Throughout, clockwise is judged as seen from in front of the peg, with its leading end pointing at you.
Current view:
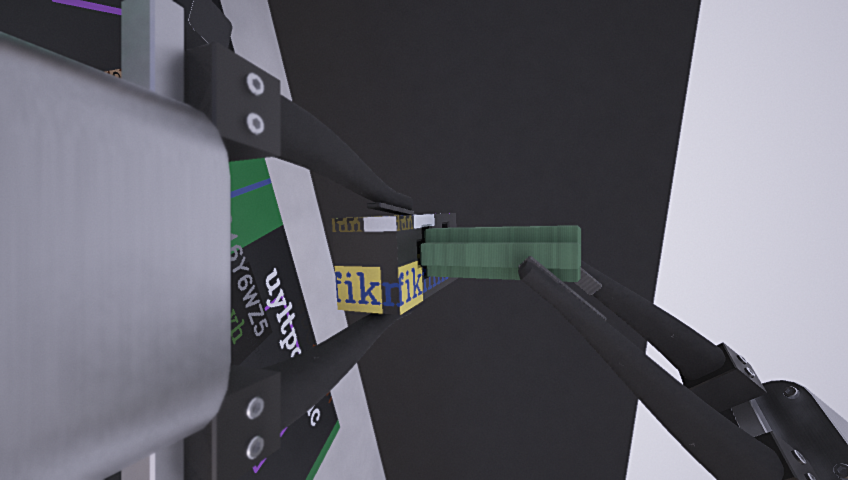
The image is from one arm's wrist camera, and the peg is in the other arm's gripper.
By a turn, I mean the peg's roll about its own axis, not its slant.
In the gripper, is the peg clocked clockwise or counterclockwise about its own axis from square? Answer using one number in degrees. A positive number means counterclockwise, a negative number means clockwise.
19
